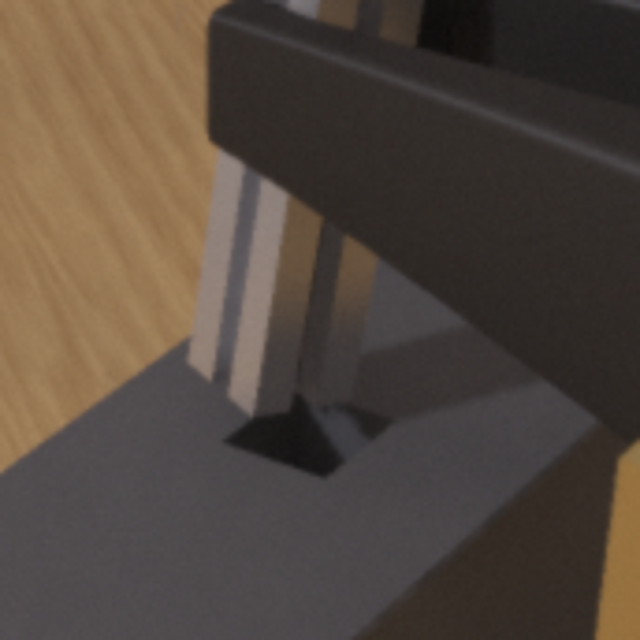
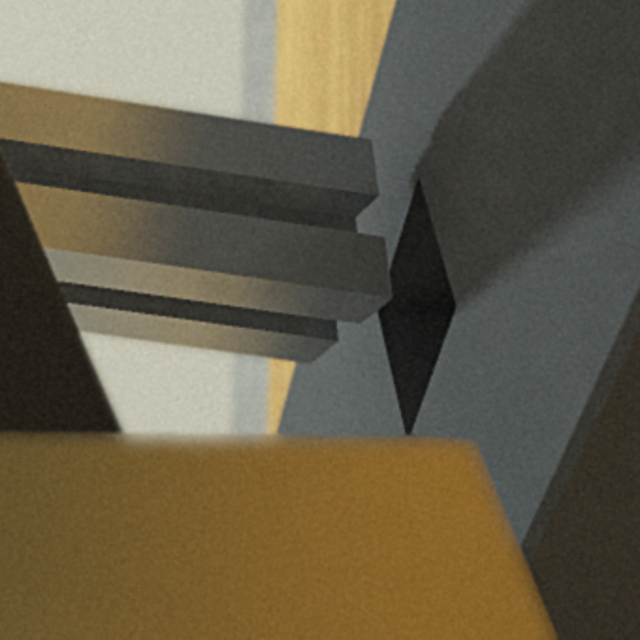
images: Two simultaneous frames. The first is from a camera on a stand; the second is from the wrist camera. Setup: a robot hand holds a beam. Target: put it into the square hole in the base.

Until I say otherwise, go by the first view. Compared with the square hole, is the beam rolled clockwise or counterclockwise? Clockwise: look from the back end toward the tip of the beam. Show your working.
Across its tip, its midline runs from (219, 389) to (318, 374)
Matched to the square hole, that would run from (235, 398) to (303, 365)
So it's rolled about 21° clockwise
So: clockwise
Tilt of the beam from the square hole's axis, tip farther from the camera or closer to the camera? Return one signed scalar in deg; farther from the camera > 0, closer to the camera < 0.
-4
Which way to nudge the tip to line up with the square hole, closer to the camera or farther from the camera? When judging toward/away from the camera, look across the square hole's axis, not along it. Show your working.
The first view: tip at (269, 381), square hole at (309, 431)
The second view: tip at (340, 253), square hole at (413, 308)
Let g be the gap along the axis, d the offset away from the first view's camera, and s the offset to the right in the first view
s ≈ -4.5 mm
In the first view it looks 6.5 mm out along the axis: 0.85 g + 0.53 d = 6.5
In the second view it looks -4.2 mm across the axis (down is positive): -1.0 d + 0.09 s = -4.2
Solving: g = 5.3 mm, d = 3.8 mm
So: closer
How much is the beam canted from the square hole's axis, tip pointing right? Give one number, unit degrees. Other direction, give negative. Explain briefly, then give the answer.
Tip at (269, 381)
50 mm back along its center line: (331, 3)
If it were straight, that would be at (240, 10)
The difference has a component of 91.2 px right
At about 8.6 px/mm, that's 91.2 / 8.6 = 10.6 mm
Its back end leans asin(10.6 / 50) = 12° that way, so its tip points left
So: -12
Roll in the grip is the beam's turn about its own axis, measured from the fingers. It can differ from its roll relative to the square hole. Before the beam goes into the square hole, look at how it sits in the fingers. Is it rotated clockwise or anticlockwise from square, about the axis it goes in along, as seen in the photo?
It's rotated clockwise from square.
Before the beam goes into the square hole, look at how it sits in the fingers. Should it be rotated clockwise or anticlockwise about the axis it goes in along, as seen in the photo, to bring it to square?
It should be rotated anticlockwise.
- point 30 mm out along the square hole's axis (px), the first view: (294, 219)
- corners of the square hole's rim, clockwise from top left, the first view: (220, 442), (294, 385), (397, 420), (325, 479)
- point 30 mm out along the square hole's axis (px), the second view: (56, 277)
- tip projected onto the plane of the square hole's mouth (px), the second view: (401, 259)
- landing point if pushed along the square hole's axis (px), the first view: (272, 417)
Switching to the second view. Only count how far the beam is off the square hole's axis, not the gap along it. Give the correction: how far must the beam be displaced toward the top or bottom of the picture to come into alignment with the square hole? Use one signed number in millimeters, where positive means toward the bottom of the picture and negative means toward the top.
+4.2 mm
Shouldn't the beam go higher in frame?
No
